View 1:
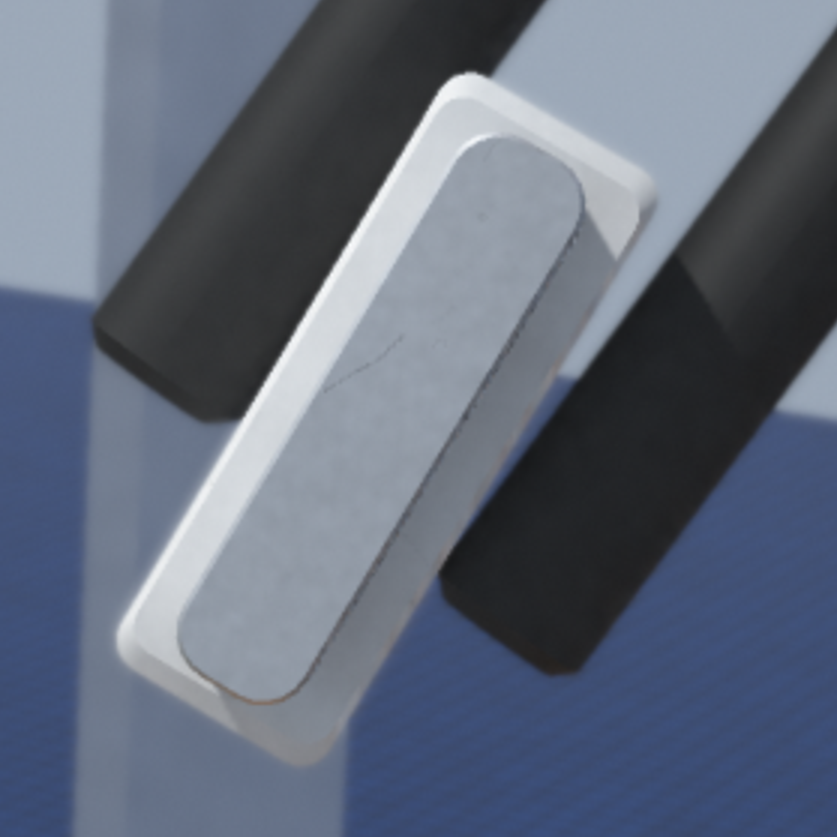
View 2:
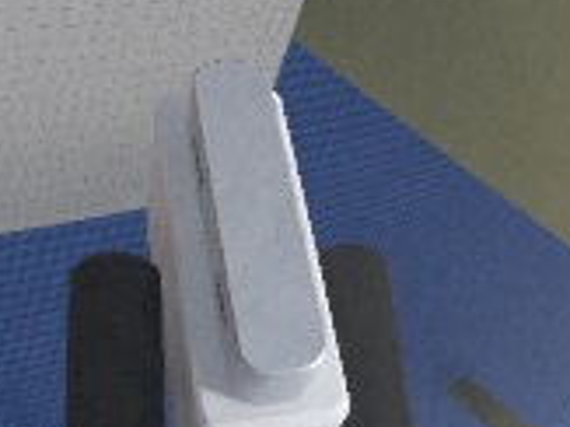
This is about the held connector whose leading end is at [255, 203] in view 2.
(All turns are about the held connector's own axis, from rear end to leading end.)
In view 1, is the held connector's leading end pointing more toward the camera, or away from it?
toward

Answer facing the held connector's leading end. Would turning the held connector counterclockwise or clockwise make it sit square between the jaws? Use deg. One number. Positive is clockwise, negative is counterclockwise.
5.1
